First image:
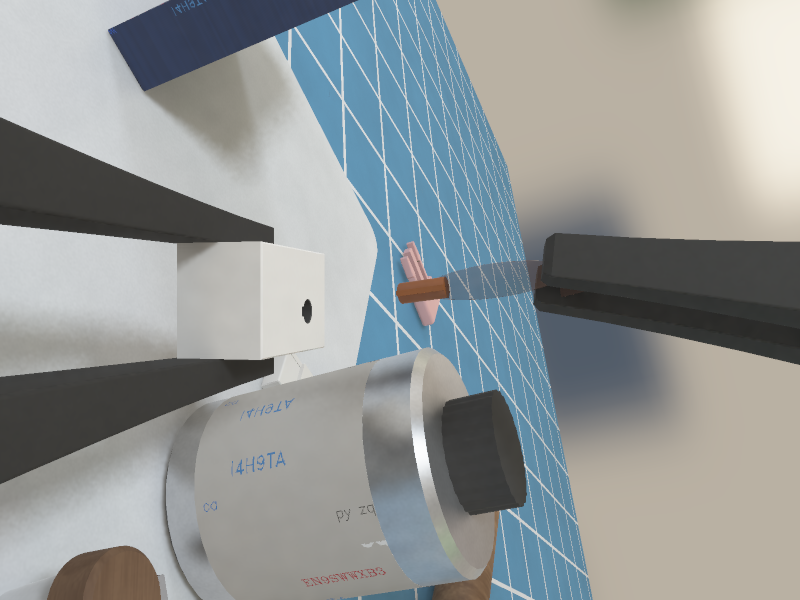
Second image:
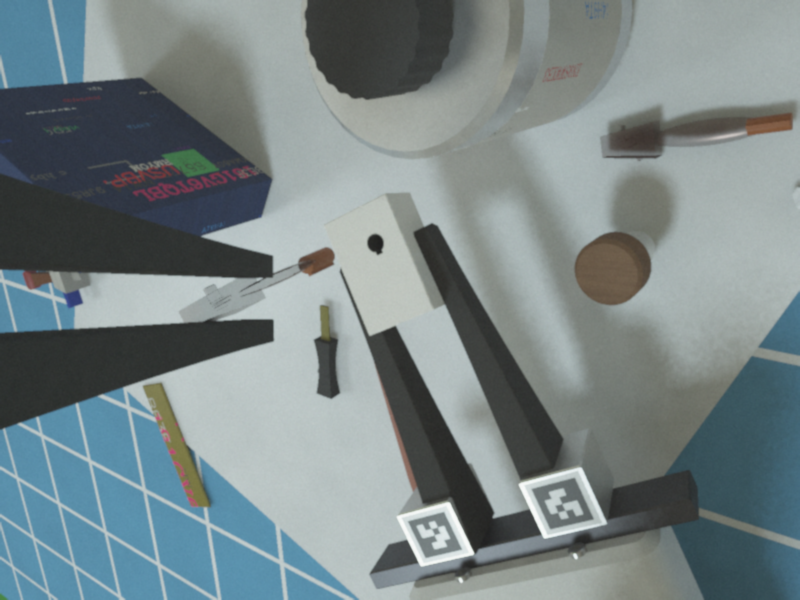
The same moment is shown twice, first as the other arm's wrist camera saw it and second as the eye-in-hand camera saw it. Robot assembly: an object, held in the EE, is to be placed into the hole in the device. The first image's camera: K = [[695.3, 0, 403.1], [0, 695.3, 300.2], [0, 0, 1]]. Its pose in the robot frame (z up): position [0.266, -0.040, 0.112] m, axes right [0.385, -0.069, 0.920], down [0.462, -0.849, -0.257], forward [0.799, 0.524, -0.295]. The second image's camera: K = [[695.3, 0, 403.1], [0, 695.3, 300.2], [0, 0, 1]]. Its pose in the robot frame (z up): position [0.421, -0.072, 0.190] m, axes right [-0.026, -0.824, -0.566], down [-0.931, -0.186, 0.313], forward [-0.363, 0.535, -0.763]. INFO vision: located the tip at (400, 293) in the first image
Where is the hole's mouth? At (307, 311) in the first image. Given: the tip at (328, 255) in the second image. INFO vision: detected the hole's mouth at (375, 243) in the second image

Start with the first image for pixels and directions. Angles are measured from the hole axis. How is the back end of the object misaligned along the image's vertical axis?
Tilted up
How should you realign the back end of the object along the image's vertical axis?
Tilt it down
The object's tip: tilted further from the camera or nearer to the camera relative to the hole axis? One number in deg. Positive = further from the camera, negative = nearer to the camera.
6.3
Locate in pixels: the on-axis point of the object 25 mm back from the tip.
(529, 275)
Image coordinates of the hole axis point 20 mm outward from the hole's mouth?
(405, 311)
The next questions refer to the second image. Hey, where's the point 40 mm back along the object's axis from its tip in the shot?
(210, 307)
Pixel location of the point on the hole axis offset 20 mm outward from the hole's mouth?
(337, 250)
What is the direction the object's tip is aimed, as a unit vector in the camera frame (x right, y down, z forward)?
[0.46, -0.30, 0.84]
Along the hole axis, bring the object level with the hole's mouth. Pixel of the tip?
(364, 248)
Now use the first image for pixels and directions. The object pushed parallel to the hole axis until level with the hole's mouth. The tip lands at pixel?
(307, 293)
